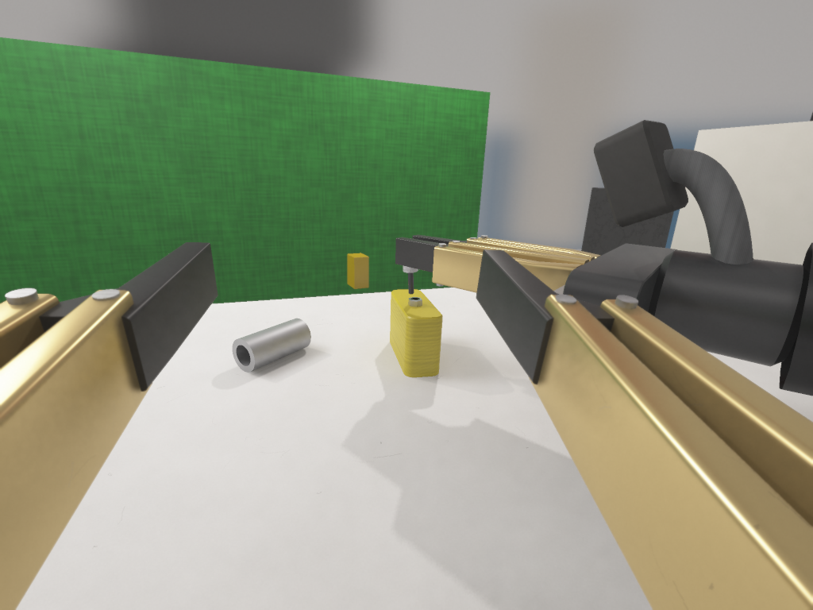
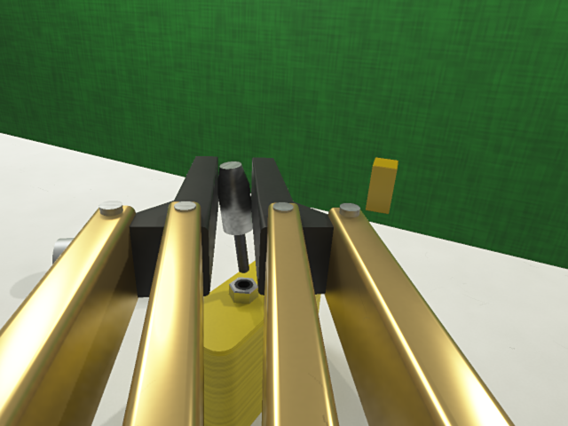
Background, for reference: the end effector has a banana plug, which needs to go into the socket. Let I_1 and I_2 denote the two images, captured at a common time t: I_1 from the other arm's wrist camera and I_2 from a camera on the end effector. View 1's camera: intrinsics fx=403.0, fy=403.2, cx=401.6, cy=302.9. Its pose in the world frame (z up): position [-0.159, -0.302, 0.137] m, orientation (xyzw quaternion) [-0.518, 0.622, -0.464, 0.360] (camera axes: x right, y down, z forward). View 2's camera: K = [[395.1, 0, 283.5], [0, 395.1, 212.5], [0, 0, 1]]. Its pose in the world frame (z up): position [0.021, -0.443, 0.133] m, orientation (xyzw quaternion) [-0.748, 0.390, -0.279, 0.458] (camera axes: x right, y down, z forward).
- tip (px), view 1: [411, 293]
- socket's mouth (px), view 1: [415, 298]
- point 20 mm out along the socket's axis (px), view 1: [416, 272]
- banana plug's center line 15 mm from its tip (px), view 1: [410, 274]
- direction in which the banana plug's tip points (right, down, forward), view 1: [0.04, 0.92, 0.40]
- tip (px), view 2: [244, 271]
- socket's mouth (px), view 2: [243, 284]
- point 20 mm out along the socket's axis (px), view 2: [244, 235]
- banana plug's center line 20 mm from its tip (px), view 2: [238, 222]
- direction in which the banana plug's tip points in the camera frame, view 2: [0.06, 0.90, 0.44]
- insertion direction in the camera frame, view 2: [-0.06, 0.90, 0.42]
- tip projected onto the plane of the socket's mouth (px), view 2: [244, 277]
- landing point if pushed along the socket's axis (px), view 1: [411, 297]
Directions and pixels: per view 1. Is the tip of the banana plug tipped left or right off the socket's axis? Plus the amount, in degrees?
4° right
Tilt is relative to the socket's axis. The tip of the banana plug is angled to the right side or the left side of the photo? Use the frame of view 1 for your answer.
It is angled to the right side.
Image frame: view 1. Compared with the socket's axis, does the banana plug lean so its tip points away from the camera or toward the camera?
away
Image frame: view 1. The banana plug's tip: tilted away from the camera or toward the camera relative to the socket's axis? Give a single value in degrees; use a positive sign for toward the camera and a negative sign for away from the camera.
-6
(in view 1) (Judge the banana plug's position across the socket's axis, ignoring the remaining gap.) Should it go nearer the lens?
Yes
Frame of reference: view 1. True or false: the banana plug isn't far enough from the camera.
False
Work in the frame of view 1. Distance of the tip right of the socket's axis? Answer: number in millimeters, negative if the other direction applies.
-3
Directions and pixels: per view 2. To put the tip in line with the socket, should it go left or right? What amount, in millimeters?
0 mm
